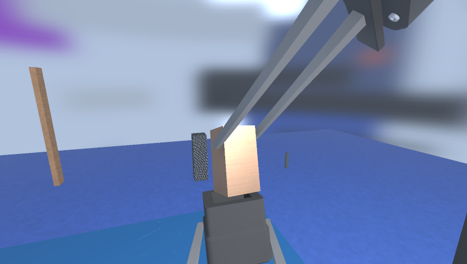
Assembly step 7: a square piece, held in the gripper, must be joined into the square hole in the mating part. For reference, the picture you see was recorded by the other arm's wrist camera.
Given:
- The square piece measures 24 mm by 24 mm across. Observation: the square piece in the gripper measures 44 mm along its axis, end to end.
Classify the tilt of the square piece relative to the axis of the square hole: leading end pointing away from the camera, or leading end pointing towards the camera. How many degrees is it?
towards, 5°
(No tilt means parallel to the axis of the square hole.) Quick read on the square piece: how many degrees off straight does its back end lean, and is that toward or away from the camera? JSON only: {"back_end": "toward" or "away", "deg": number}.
{"back_end": "away", "deg": 5}
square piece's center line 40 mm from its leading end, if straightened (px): (230, 133)
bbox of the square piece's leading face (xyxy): [213, 186, 260, 197]
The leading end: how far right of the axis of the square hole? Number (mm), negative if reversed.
4.5
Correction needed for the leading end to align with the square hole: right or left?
left
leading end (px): (236, 191)
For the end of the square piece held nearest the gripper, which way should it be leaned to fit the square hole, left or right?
left
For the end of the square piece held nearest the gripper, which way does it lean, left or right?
right
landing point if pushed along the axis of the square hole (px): (236, 193)
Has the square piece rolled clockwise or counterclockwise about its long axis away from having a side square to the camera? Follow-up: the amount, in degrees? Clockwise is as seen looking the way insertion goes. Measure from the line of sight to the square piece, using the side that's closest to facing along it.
counterclockwise, 27°
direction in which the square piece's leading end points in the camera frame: [0.07, 0.99, -0.09]
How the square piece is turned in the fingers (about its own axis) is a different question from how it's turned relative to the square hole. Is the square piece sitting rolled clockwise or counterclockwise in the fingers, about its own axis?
clockwise
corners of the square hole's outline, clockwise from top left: (211, 192), (243, 187), (252, 197), (214, 203)
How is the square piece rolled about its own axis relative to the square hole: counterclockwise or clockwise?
counterclockwise
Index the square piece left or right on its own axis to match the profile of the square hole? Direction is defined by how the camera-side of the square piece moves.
left
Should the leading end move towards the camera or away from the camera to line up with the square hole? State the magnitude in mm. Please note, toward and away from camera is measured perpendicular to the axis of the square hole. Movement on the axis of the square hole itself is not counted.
Unclear from this view: probably between 5.0 mm towards and 5.0 mm away. A closer look or another angle would help.
